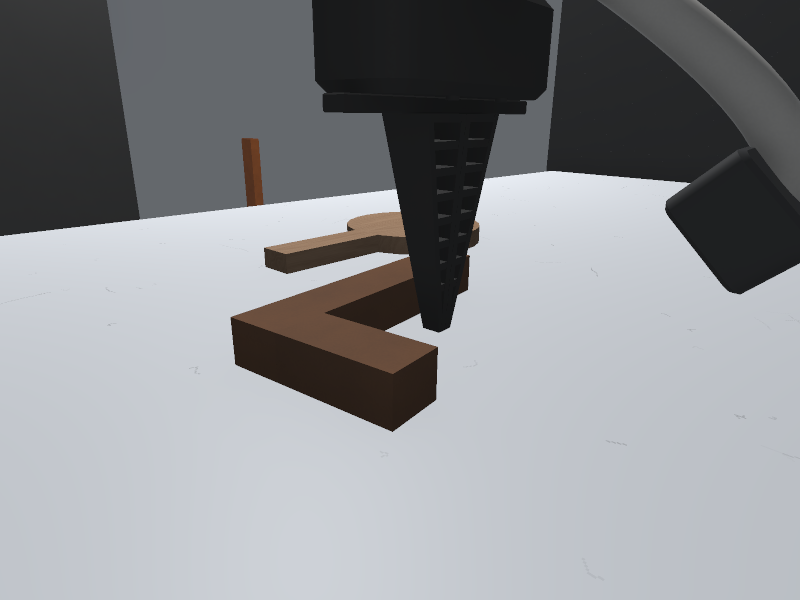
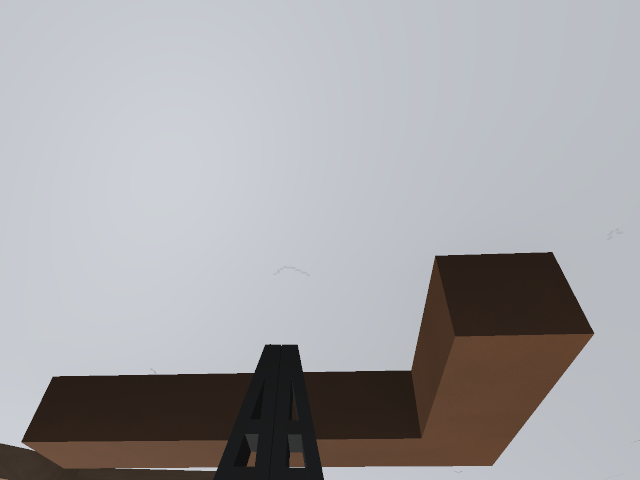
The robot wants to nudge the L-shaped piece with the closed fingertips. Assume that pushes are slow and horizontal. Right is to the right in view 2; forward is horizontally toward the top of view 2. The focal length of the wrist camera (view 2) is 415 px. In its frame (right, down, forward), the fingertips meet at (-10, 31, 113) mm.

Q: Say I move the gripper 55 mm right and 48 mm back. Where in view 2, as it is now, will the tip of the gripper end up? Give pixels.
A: (447, 423)

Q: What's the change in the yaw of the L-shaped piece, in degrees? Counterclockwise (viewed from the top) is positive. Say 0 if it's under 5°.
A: -14
